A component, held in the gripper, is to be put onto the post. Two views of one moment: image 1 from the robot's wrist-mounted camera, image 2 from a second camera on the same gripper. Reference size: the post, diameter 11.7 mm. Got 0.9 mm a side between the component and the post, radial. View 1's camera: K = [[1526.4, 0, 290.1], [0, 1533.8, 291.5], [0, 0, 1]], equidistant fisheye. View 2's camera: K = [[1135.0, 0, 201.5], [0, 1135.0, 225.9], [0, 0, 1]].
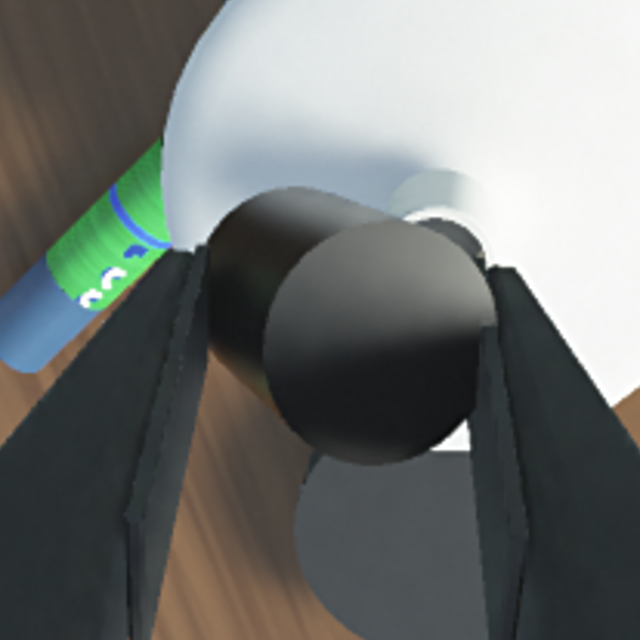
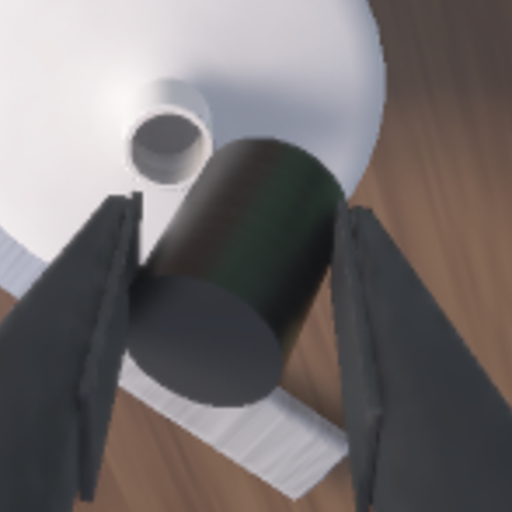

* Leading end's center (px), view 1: (292, 289)
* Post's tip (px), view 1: (436, 264)
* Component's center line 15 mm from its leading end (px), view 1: (343, 320)
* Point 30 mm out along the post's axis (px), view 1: (414, 418)
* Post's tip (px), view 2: (168, 149)
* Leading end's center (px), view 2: (273, 200)
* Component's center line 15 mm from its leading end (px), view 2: (230, 282)
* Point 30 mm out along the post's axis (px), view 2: (173, 259)
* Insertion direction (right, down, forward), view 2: [-0.05, -0.43, 0.90]
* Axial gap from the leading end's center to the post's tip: 11.7 mm
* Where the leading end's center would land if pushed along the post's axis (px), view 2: (264, 162)
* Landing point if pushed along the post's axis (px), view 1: (309, 238)
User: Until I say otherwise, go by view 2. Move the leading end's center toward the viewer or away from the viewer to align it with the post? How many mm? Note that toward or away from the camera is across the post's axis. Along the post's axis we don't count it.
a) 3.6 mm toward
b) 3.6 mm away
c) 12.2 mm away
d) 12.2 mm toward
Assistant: a
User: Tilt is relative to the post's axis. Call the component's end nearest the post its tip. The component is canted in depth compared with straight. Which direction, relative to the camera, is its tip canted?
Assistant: Toward the camera
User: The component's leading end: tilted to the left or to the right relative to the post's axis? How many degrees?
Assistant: 25° right
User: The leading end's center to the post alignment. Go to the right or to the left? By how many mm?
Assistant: 11.7 mm left
